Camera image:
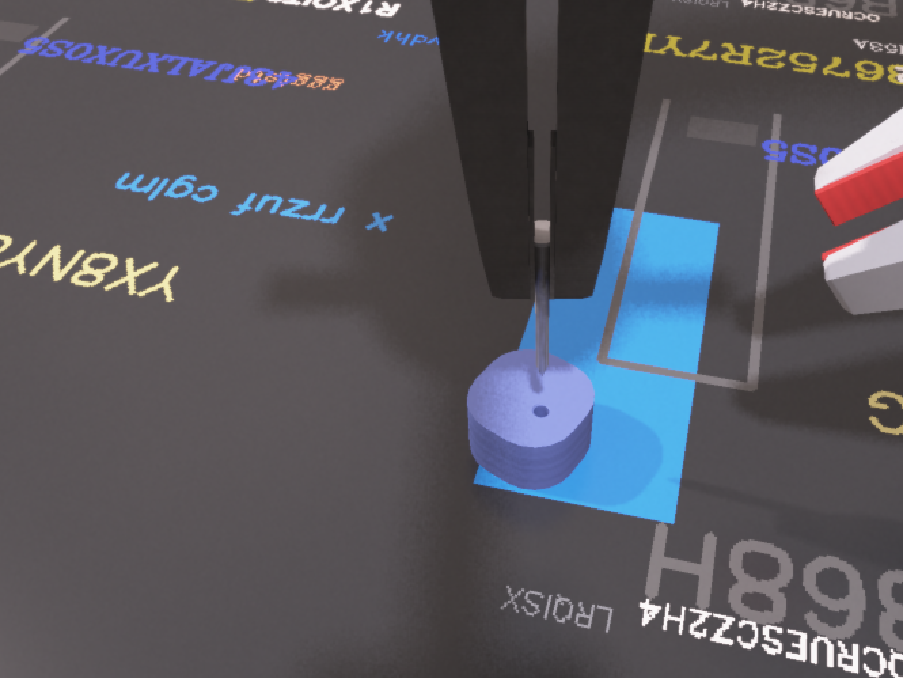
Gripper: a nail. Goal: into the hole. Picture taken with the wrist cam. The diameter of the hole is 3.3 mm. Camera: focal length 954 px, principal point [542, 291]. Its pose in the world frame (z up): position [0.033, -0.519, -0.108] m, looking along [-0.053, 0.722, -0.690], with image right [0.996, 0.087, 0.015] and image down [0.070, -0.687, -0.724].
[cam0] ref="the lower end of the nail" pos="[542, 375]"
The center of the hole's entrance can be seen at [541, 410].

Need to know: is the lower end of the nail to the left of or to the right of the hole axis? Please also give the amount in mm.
0.0 mm

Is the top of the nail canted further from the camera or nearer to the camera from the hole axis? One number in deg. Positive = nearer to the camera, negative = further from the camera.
4

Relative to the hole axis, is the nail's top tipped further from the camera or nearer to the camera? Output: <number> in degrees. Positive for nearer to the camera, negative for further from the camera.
4

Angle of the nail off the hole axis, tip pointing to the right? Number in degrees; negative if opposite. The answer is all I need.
1

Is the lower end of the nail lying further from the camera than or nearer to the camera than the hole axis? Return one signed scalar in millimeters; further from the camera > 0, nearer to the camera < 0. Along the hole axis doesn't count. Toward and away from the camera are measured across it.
0.0

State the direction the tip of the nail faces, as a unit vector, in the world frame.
[0.01, 0.07, -1.00]

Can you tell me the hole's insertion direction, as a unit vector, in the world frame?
[0.00, 0.00, -1.00]

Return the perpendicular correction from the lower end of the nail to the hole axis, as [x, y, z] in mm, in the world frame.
[0.0, 0.0, 0.0]

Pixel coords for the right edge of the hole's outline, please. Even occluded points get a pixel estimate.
[549, 410]

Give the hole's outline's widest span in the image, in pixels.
15 px

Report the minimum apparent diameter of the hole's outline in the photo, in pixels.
12 px

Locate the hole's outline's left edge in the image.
[533, 410]

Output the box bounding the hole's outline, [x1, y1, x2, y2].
[533, 404, 549, 416]

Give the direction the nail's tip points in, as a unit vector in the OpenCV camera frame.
[0.00, 0.67, 0.74]

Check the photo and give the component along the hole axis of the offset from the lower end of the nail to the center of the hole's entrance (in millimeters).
11.2 mm

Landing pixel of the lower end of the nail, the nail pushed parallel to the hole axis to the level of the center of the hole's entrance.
[541, 410]
